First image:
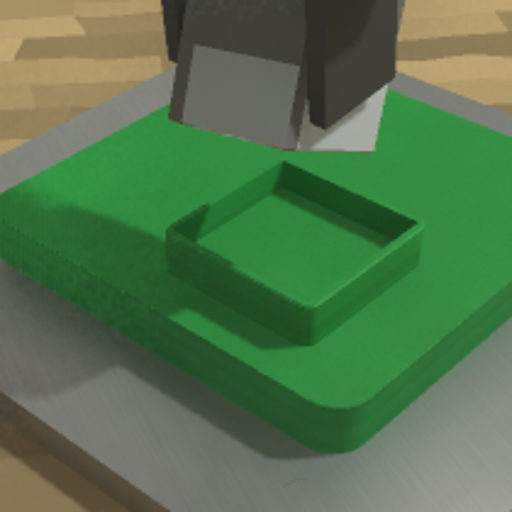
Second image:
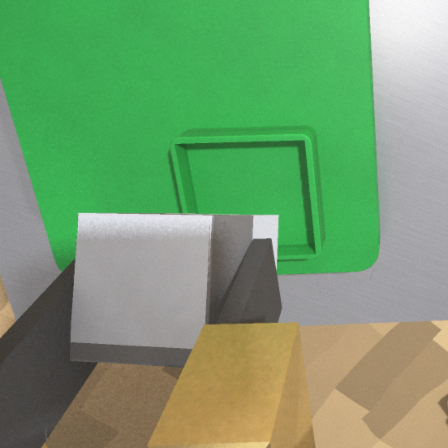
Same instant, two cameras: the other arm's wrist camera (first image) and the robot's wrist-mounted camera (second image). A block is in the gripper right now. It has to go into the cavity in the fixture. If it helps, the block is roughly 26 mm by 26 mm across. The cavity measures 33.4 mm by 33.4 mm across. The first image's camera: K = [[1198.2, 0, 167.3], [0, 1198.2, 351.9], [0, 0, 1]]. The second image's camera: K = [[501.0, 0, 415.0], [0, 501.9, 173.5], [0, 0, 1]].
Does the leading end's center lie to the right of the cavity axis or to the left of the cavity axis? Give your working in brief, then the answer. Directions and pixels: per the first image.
Leading end at (271, 137), cavity at (295, 225)
Gap along the axis ≈ 22.5 mm
Pushed straight in, it lands at (266, 242)
Its miss has a component of 27.5 px to the left
Scale that way ≈ 5.31 px/mm
Offset = 27.5 / 5.31 = 5.2 mm
Answer: Left
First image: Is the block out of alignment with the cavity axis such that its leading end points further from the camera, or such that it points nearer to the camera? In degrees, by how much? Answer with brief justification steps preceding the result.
If it were straight, the block would be seen about 60° from end-on
It's seen about 84° from end-on
Its tail end leans 84 - 60 = 24° further from the camera, so its leading end points nearer to the camera
Answer: Nearer, 24 degrees
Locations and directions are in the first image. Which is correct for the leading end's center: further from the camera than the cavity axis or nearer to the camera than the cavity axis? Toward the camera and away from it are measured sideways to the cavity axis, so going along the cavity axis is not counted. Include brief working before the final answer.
The first image: leading end at (271, 137), cavity at (295, 225)
The second image: leading end at (223, 270), cavity at (248, 201)
Let g be the gap along the axis, d the offset away from the first image's camera, and s the offset to the right in the first image
s ≈ -5.2 mm
In the first image it looks 15.2 mm out along the axis: 0.82 g + 0.57 d + 0.01 s = 15.2
In the second image it looks 4.5 mm across the axis (right is positive): -0.97 d + 0.23 s = 4.5
Solving: g = 22.7 mm, d = -5.9 mm
Answer: Nearer
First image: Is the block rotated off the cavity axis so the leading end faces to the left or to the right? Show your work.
Leading end at (271, 137)
20 mm back along its center line: (292, 20)
If it were straight, that would be at (275, 30)
The difference has a component of 16.6 px to the right
At about 6.0 px/mm, that's 16.6 / 6.0 = 2.8 mm
Its tail end leans asin(2.8 / 20) = 8° that way, so its leading end points to the left
Answer: Left
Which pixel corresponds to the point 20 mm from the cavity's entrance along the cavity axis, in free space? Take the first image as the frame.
(300, 133)
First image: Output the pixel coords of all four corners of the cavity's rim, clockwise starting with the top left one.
(171, 229), (283, 160), (418, 222), (308, 302)
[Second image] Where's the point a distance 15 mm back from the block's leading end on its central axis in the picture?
(186, 278)
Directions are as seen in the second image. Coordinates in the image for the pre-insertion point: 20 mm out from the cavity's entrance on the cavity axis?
(224, 235)
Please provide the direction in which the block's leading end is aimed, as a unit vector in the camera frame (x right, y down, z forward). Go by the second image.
[0.12, 0.08, 0.99]
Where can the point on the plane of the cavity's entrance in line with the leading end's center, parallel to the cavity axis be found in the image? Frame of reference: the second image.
(250, 227)
